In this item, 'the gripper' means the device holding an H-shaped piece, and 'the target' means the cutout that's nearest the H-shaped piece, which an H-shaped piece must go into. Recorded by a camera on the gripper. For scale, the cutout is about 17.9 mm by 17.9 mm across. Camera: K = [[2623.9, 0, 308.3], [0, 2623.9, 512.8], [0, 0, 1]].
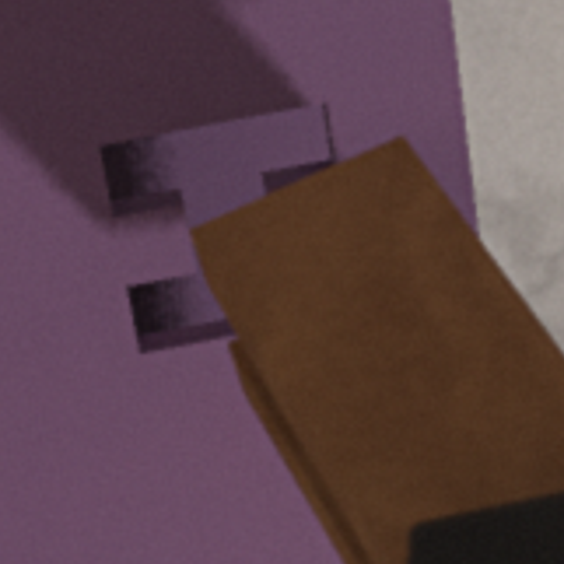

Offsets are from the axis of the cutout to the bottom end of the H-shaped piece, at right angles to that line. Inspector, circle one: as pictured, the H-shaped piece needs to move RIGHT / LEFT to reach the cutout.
Left
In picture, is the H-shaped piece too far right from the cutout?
Yes
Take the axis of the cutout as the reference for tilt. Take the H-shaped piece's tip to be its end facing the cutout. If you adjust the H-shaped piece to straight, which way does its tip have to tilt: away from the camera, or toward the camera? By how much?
Away from the camera, 18 degrees
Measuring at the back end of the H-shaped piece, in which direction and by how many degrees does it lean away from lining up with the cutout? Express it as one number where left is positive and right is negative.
-9°
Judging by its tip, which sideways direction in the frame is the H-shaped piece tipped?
Left
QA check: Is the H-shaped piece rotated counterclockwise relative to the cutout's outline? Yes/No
Yes
